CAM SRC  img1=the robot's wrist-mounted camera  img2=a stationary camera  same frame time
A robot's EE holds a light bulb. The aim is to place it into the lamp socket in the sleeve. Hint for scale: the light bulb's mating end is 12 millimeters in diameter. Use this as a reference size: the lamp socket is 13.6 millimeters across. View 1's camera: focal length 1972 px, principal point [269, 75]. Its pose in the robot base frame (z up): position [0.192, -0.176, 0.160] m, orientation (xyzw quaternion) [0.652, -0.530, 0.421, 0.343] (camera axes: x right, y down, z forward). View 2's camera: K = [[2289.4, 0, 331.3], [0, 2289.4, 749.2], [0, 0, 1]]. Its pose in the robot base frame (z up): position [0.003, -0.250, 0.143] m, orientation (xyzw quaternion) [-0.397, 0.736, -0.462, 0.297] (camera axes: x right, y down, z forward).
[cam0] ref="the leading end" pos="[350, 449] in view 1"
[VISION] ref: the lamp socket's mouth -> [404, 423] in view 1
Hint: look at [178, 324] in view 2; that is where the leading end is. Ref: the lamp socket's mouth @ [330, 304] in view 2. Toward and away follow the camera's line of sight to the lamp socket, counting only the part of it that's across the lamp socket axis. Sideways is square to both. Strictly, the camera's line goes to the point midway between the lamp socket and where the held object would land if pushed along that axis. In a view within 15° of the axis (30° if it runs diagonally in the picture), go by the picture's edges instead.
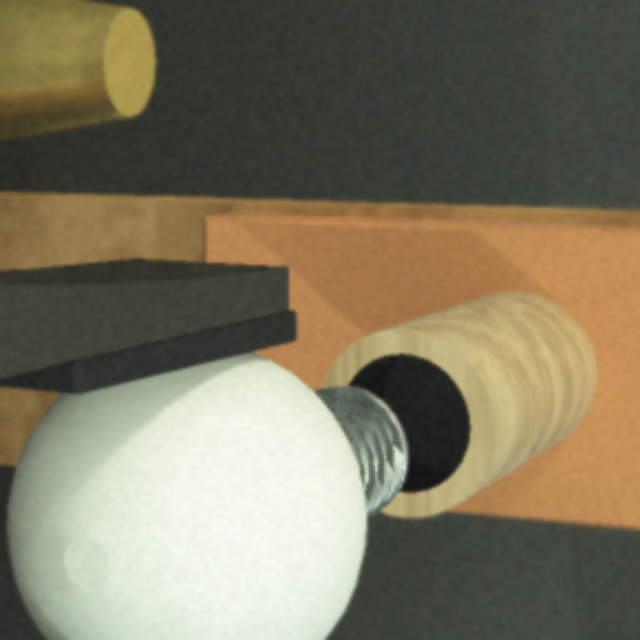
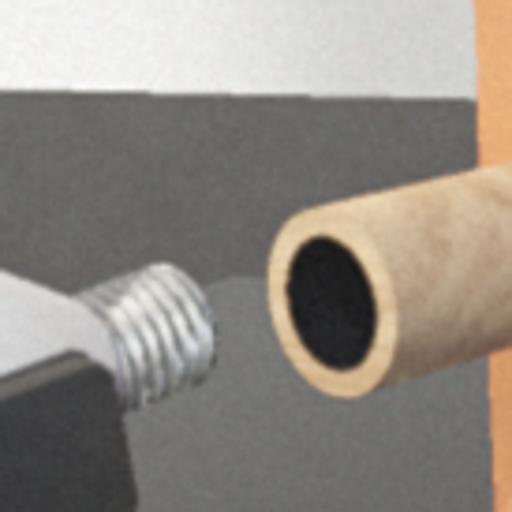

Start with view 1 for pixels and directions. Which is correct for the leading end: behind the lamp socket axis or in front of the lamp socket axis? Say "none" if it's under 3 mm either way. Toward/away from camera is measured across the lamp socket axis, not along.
none
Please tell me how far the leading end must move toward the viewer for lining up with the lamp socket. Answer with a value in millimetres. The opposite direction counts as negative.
-2
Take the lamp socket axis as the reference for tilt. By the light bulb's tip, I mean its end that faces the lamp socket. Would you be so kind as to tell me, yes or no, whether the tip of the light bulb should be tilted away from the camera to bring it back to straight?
Yes
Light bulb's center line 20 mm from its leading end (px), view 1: [238, 498]
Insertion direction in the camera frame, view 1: [0.41, 0.00, 0.91]
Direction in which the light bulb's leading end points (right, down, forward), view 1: [0.49, -0.03, 0.87]
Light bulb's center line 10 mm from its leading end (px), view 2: [95, 356]
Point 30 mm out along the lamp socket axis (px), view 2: [85, 371]
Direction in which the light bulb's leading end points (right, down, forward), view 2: [0.71, -0.40, 0.58]
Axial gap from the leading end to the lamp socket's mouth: 18 mm
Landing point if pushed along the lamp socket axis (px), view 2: [324, 285]
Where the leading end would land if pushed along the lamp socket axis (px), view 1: [421, 416]
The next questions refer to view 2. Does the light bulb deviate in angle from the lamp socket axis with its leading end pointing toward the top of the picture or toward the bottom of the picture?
Up
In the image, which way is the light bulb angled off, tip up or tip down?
Tip up
